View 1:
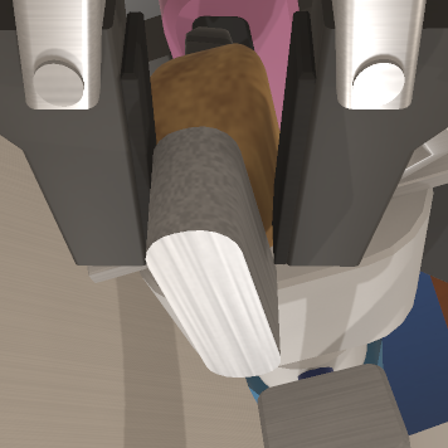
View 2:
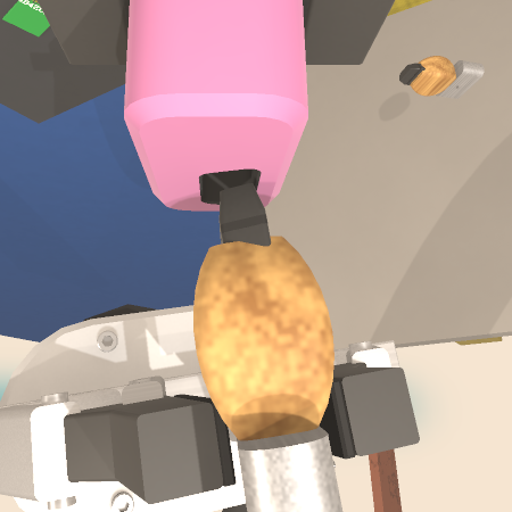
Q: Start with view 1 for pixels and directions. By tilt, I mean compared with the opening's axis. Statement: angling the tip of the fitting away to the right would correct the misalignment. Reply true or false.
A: false

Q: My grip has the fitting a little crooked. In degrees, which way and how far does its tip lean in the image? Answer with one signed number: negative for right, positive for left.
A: -8.8°

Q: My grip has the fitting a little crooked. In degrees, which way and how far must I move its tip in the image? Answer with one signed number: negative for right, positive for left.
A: 8.8°

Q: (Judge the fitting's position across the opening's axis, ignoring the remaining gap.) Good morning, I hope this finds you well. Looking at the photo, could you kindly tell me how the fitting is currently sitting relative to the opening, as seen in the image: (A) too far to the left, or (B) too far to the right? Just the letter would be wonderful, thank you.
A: A

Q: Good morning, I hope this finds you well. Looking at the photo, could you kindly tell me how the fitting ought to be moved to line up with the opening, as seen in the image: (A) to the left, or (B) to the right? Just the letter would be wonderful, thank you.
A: B

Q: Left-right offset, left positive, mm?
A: 1 mm

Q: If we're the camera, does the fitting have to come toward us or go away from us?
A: away from us

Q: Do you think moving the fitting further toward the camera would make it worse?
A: Yes
